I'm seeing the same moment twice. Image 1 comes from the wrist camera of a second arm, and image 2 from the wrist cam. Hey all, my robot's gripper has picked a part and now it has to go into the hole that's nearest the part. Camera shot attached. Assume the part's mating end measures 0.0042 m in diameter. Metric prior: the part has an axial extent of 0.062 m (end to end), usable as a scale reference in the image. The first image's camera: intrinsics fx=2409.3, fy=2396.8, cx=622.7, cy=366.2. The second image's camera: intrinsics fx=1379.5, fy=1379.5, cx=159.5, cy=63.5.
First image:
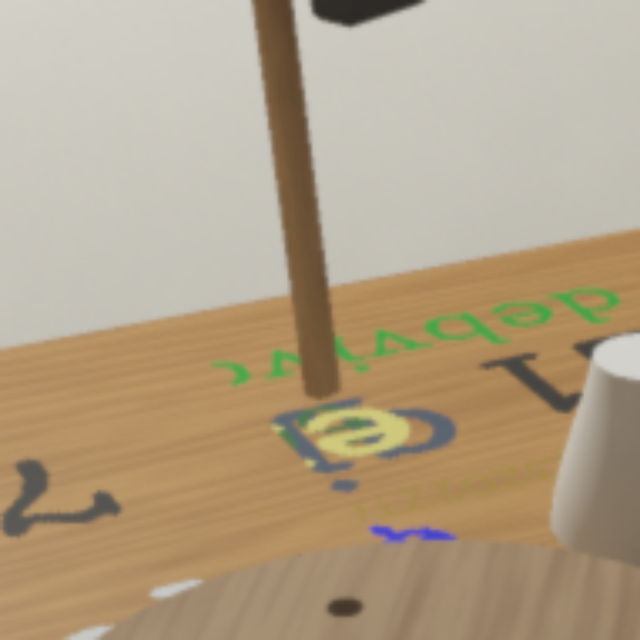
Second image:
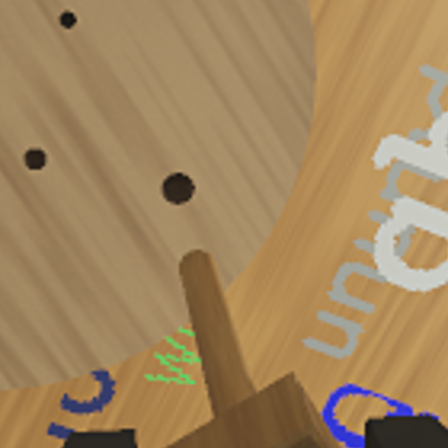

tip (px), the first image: [322, 391]
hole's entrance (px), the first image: [345, 607]
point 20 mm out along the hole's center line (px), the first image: [339, 458]
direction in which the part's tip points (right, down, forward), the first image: [0.05, 0.87, 0.49]
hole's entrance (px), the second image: [177, 188]
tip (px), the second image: [197, 266]
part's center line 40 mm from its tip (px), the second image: [239, 419]
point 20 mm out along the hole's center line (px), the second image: [190, 250]
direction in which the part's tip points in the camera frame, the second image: [-0.06, -0.19, 0.98]
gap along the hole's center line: 30 mm
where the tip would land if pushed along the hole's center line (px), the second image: [177, 172]
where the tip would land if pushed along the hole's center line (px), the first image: [331, 615]
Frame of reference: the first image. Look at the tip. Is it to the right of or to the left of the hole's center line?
left
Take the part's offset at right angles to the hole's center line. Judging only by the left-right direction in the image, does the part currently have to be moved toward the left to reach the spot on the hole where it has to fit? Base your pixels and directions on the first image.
No
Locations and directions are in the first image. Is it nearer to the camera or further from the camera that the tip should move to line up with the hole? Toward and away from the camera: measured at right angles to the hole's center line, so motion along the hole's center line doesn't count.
further
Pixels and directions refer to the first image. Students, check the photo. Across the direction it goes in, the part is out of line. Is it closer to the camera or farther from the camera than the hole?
Closer
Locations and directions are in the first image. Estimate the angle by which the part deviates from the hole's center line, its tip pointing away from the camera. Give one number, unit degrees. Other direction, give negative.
+4
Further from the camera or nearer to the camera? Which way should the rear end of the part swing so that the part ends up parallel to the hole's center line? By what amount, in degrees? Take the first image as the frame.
further, 4°
